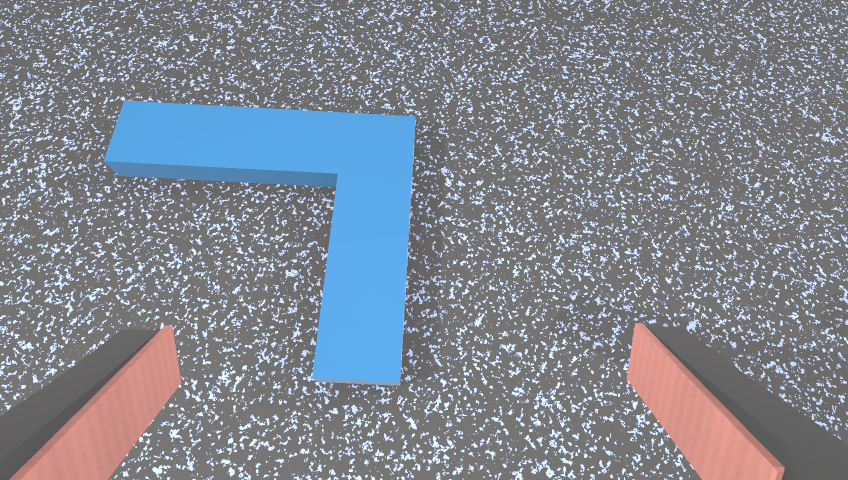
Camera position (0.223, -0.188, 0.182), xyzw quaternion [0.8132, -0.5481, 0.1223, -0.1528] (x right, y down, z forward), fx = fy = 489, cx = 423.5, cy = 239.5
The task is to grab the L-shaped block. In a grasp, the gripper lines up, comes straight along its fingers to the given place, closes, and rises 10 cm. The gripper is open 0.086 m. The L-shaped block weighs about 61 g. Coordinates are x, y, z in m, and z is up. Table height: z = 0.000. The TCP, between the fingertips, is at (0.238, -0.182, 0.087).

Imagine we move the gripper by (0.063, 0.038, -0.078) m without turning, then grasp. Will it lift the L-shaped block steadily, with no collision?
Yes
